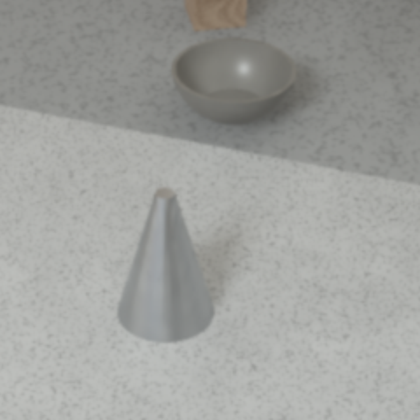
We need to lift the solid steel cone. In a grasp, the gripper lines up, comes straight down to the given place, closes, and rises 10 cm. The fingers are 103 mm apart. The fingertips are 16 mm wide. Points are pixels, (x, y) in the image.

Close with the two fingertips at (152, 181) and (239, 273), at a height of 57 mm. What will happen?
It slips out as the fingers close.
